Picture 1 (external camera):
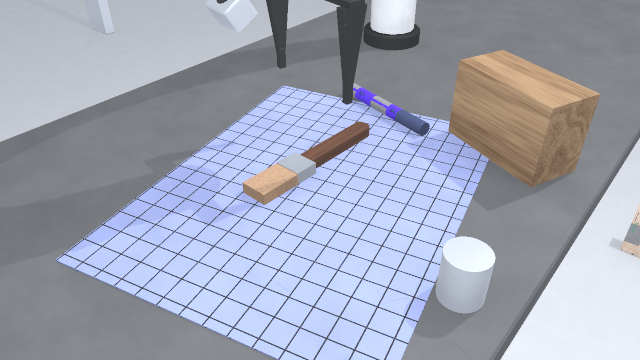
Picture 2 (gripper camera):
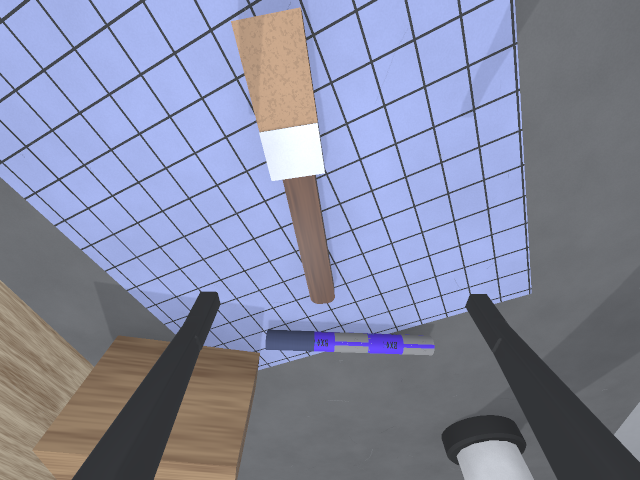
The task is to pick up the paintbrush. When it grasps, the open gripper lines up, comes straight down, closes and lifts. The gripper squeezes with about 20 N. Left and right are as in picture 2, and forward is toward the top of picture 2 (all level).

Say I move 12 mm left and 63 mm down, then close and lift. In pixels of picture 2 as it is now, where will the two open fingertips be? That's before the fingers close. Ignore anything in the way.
[231, 222] and [399, 224]

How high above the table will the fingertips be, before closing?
16 mm

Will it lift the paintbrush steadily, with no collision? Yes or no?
No
